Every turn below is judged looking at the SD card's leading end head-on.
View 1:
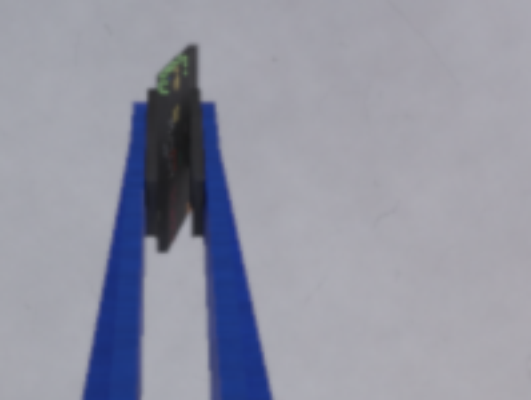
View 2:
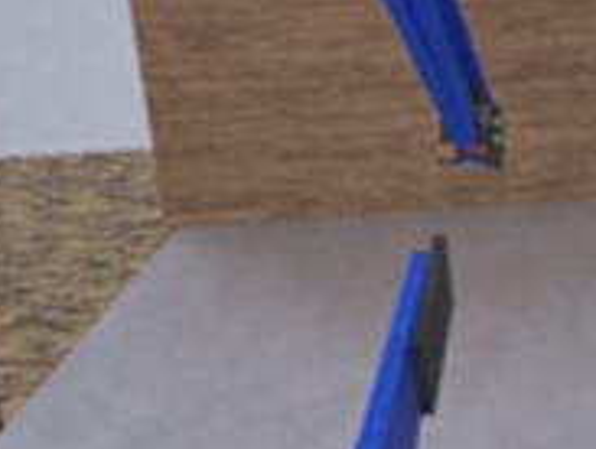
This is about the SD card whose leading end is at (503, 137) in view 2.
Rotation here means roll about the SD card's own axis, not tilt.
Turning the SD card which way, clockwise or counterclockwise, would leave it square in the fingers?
counterclockwise
